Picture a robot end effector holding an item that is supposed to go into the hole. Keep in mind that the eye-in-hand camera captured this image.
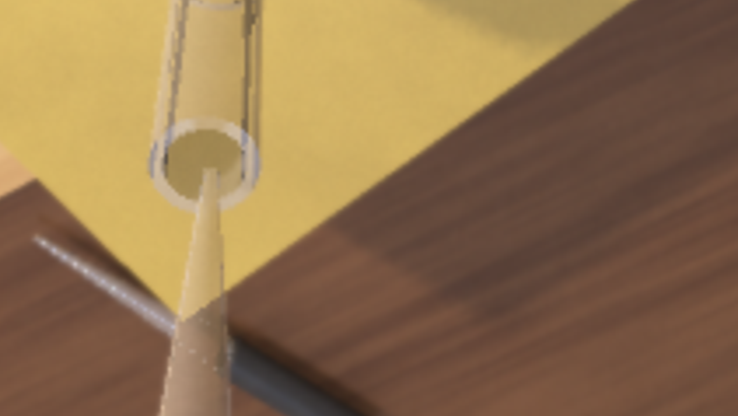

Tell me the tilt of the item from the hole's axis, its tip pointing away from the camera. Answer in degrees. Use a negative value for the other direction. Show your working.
If it were straight, the item would be seen about 32° from end-on
It's seen about 31° from end-on
Its back end leans 32 - 31 = 1° closer to the camera, so its tip points farther from the camera
So: 1
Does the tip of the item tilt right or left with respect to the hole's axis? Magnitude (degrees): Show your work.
Tip at [210, 173]
30 mm back along its center line: [200, 339]
If it were straight, that would be at [199, 340]
The difference has a component of 0.9 px right
At about 10.44 px/mm, that's 0.9 / 10.44 = 0.1 mm
Its back end leans asin(0.1 / 30) = 0° that way
So: 0°
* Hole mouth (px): [204, 165]
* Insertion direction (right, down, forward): [-0.05, -0.34, 0.94]
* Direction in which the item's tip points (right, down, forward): [-0.06, -0.34, 0.94]
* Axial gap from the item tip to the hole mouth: 1.4 mm
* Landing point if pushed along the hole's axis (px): [211, 167]
